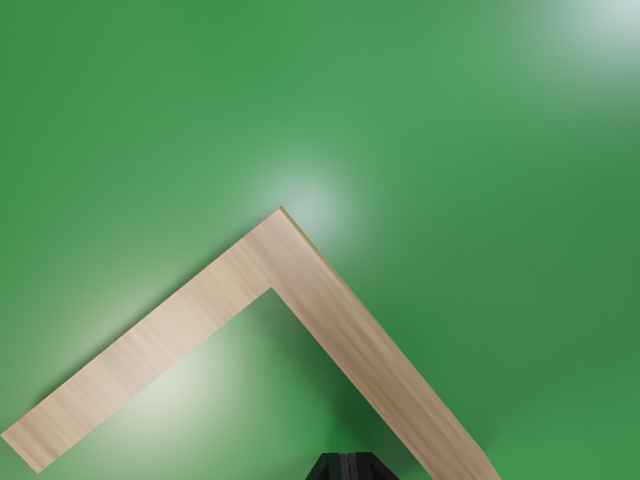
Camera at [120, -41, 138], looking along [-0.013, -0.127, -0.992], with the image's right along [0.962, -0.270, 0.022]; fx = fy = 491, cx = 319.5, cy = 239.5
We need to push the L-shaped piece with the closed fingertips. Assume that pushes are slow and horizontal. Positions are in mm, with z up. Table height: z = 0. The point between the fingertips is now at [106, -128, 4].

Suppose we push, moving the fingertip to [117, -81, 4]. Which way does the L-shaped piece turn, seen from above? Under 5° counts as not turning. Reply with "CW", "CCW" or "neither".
CCW

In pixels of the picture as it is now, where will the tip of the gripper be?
[340, 319]

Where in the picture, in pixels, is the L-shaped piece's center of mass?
[266, 355]
